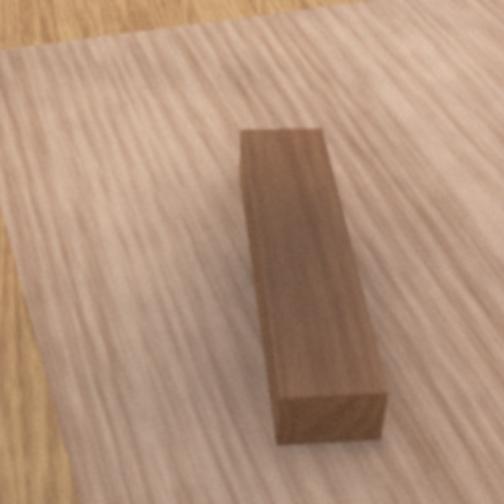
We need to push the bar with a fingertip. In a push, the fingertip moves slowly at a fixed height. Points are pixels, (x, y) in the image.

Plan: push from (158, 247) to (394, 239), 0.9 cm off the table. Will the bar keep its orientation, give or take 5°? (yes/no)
no
